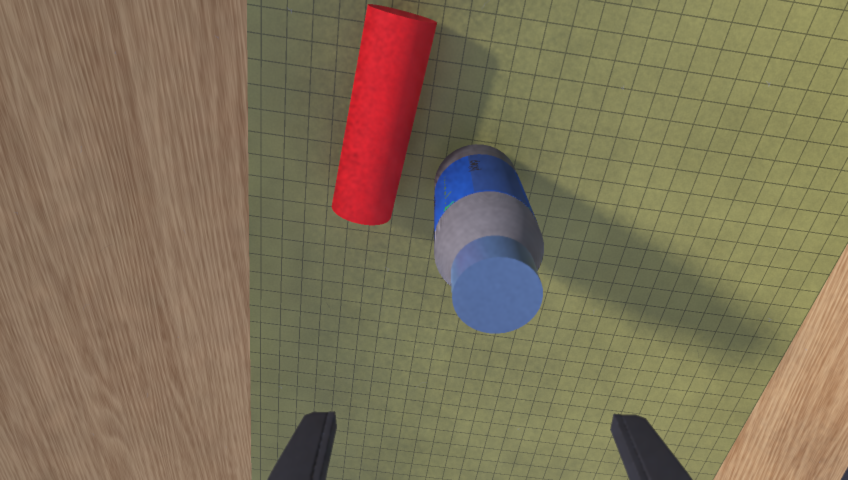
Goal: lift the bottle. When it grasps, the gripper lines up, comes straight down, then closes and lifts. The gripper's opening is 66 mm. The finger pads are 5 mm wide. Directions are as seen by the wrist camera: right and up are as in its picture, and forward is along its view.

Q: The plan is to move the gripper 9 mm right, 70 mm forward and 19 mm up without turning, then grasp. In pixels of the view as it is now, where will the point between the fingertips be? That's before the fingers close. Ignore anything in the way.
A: [480, 304]

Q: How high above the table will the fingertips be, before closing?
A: 69 mm

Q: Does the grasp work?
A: No.

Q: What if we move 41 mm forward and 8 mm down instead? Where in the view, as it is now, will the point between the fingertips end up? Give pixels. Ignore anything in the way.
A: [461, 401]

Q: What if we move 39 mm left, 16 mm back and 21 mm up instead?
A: [292, 347]

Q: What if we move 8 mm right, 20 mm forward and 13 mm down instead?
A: [494, 442]

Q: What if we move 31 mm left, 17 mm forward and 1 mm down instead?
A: [354, 400]

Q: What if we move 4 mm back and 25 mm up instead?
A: [474, 318]

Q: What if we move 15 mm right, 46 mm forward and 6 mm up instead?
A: [504, 353]
